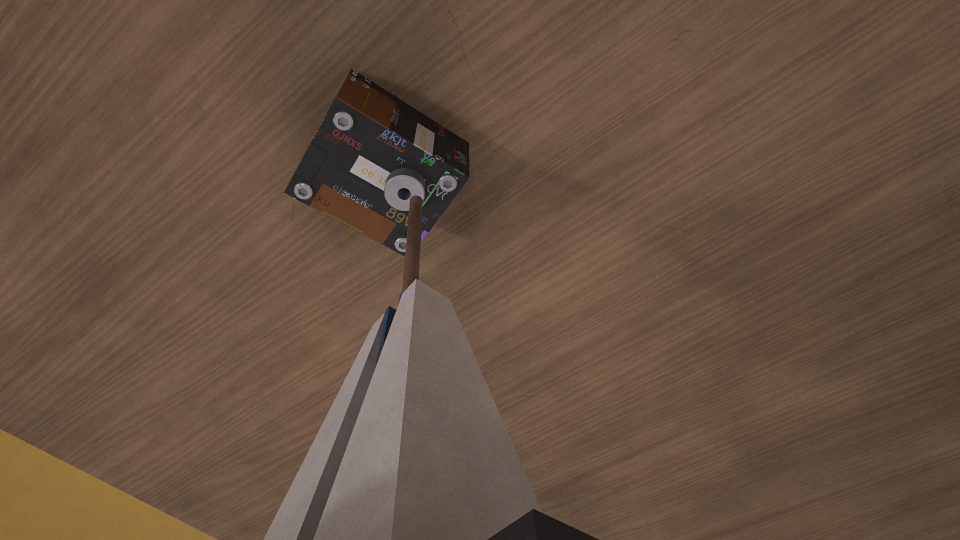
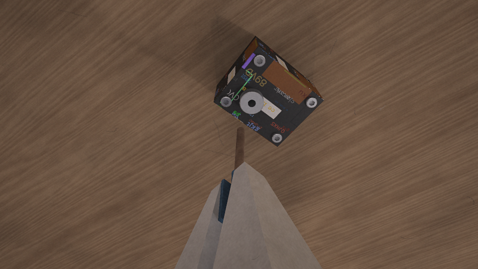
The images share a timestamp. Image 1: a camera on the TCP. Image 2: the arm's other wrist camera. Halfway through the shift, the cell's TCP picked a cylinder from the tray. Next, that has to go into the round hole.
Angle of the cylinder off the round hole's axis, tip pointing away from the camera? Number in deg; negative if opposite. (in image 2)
4
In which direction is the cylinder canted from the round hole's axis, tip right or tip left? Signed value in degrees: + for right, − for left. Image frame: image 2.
1
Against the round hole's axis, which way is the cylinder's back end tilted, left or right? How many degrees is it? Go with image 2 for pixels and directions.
1 deg left
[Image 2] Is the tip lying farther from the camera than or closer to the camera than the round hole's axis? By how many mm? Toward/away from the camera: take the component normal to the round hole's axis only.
7.0 mm farther
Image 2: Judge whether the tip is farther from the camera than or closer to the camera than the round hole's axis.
farther
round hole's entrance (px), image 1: (404, 194)
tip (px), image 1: (416, 201)
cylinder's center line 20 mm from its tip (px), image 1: (413, 238)
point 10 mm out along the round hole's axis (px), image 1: (401, 208)
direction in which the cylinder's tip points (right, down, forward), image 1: [-0.05, -0.63, 0.77]
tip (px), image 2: (240, 130)
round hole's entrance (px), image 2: (251, 103)
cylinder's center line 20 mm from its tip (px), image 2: (240, 148)
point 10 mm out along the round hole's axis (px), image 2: (252, 110)
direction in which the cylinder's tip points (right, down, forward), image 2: [0.02, -0.43, 0.90]
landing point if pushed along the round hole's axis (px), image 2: (240, 114)
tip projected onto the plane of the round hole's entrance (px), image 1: (420, 173)
